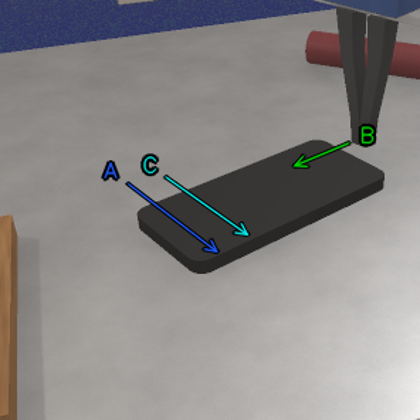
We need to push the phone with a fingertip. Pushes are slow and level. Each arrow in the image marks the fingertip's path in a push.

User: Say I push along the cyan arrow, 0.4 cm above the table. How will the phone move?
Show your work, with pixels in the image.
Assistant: The push goes from (165, 177) to (247, 234).
In the image, it goes mostly right.
The center of mass is at (266, 198).
The push's line passes below the center of mass.
Pushing right, below the center of mass, turns it counterclockwise.
Answer: It slides, and turns counterclockwise by about 40° (seen from above).
